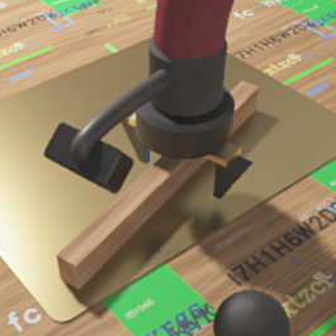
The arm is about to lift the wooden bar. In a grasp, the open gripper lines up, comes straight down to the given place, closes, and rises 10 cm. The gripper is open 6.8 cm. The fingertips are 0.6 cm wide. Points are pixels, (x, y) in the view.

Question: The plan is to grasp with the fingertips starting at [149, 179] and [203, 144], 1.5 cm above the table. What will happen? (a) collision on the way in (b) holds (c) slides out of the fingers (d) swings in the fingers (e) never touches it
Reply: a
